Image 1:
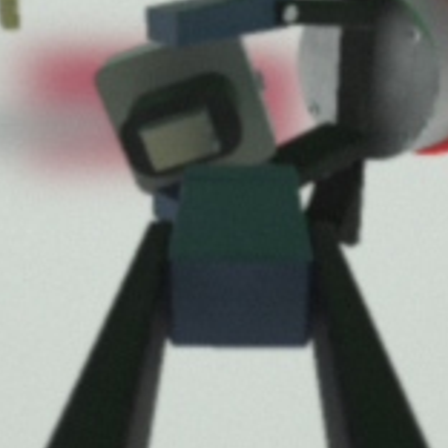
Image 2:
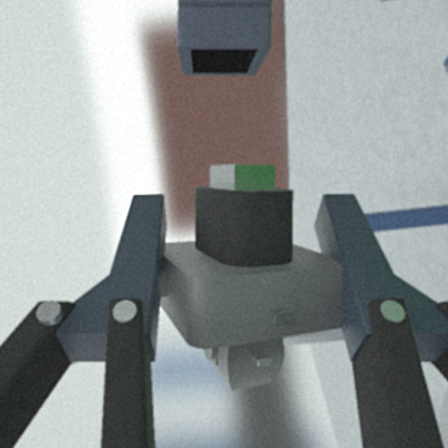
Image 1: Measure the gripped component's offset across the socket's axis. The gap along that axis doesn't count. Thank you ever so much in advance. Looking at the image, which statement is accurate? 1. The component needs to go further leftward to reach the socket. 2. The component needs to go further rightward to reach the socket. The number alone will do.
2
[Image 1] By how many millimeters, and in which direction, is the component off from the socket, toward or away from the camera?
3.9 mm toward the camera
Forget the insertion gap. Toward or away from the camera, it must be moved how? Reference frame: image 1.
Away from the camera
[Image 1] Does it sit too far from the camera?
No.
